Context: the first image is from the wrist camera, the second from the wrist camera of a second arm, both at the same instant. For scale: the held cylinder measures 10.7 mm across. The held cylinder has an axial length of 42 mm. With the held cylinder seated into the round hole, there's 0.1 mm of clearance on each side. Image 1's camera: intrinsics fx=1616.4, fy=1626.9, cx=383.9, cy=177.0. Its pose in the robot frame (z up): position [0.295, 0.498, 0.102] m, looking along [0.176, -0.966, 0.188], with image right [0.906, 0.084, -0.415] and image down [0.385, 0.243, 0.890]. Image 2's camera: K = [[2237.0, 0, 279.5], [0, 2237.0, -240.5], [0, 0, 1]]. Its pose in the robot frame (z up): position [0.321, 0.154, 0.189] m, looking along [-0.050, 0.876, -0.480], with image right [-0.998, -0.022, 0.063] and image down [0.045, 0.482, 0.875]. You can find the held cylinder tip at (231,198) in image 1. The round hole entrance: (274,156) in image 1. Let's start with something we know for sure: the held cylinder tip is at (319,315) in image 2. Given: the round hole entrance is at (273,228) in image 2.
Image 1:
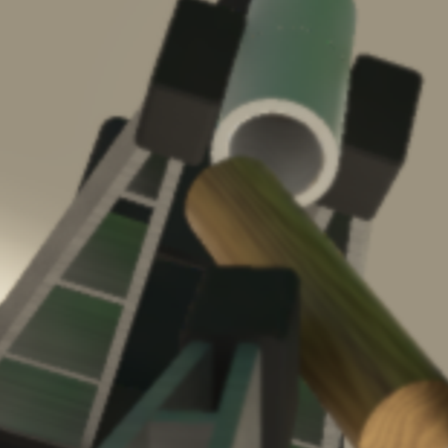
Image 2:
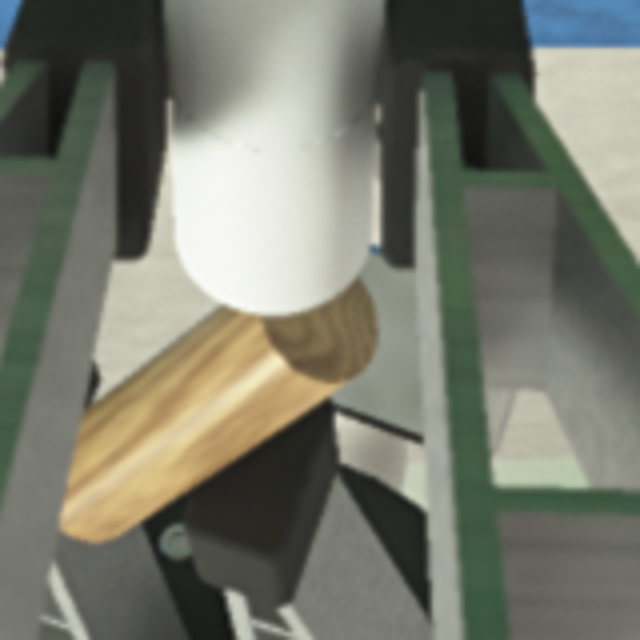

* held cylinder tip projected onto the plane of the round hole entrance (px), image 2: (321,242)
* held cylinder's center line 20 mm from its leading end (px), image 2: (202,400)

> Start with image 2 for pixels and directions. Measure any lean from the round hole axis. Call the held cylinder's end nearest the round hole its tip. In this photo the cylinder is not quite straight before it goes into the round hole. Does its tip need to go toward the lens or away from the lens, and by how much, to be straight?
Away from the lens, 8°

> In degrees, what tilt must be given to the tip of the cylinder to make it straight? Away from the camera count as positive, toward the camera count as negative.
+8°
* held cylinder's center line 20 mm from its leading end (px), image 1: (308,296)

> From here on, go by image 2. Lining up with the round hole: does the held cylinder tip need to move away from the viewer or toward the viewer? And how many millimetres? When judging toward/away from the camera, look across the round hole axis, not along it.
1.2 mm away
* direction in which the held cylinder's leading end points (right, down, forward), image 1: [-0.46, -0.48, 0.75]
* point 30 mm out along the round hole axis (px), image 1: (244,302)
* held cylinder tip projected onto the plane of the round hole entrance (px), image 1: (242,154)

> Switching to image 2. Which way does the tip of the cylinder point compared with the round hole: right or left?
Right
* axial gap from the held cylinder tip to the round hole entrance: 10.0 mm

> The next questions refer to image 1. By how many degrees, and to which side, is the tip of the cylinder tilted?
29° to the left

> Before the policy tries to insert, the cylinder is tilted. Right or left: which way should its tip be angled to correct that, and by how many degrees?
Right, 29 degrees
